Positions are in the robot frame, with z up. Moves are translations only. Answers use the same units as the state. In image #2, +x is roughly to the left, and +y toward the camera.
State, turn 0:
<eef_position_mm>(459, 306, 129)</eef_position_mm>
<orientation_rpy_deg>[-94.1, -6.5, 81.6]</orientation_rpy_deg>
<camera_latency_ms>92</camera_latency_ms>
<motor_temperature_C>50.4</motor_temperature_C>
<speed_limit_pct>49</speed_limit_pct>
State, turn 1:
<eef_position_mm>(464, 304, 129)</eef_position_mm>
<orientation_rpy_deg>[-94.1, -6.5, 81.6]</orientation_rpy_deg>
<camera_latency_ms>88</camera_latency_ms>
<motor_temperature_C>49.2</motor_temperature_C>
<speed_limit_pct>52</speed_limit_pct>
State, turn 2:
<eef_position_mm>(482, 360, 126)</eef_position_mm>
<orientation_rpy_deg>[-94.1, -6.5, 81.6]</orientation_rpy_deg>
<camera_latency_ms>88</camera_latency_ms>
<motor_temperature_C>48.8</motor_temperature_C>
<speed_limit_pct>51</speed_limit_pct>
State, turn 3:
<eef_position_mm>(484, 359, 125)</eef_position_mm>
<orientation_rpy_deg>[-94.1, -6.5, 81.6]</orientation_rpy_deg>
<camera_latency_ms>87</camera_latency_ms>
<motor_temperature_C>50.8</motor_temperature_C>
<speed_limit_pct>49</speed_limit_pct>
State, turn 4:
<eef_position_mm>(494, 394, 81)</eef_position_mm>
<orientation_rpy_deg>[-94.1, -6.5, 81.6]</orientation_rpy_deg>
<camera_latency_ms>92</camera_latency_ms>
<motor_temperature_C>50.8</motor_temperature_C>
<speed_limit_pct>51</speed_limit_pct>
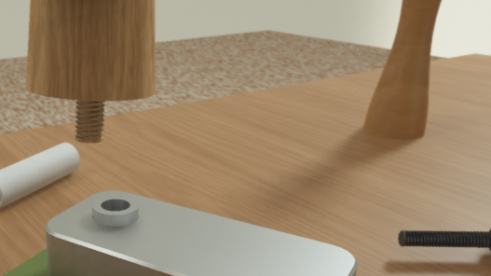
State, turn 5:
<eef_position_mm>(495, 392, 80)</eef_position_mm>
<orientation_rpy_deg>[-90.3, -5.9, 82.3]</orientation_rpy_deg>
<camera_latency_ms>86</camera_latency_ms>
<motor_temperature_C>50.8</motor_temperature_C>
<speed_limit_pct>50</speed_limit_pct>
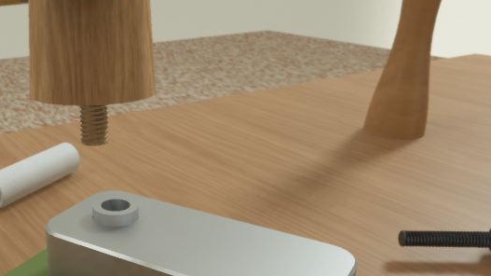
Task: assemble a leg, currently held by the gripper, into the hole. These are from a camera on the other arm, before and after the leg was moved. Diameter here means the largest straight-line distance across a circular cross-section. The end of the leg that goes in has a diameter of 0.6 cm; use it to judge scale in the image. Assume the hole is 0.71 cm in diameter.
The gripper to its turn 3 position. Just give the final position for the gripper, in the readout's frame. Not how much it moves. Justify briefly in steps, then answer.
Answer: Now at (495, 392, 80)
Move by (-11, -33, 45)
x: 495 - 11 = 484
y: 392 - 33 = 359
z: 80 + 45 = 125
Final answer: (484, 359, 125)
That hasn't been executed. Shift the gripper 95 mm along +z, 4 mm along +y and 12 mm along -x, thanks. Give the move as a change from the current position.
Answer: (-12, 4, 95)
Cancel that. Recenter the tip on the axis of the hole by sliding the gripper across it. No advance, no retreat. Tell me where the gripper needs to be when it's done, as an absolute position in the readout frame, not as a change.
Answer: (490, 383, 80)
